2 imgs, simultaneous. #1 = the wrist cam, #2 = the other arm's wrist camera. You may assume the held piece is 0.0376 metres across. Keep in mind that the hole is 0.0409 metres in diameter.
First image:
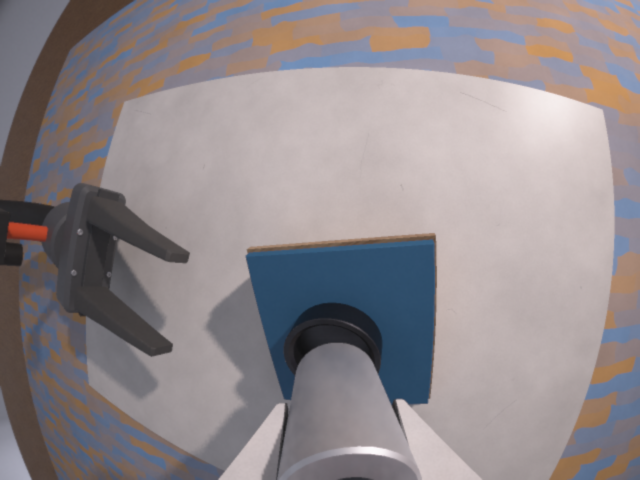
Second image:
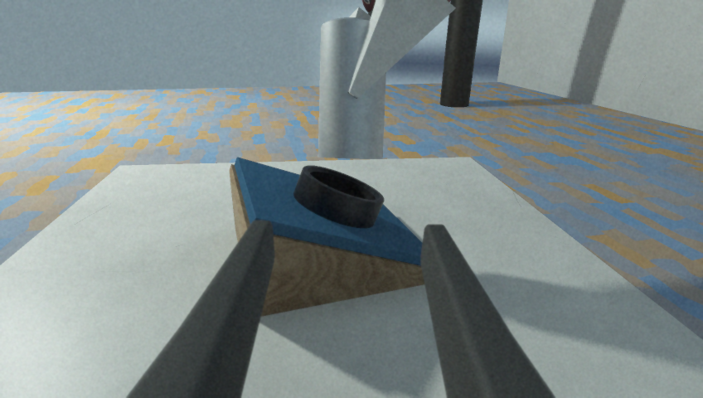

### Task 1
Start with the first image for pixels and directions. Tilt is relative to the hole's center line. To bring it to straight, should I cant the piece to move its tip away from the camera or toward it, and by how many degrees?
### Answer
Tip toward the camera, 19°
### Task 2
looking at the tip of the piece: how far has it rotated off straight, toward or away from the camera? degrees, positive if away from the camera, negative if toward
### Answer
+19°
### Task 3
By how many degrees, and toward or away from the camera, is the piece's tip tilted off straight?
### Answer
19 degrees, away from the camera.
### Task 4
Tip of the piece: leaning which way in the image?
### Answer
Left
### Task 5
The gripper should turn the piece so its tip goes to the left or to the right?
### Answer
So the tip goes to the right.
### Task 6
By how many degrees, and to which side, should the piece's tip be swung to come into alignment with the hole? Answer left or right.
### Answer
9 degrees, right
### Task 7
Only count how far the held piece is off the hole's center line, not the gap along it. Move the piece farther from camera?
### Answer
Yes
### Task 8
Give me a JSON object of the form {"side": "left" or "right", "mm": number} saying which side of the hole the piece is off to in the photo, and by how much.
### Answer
{"side": "right", "mm": 5.1}
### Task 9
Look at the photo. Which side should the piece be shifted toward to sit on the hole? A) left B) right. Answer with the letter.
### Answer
A
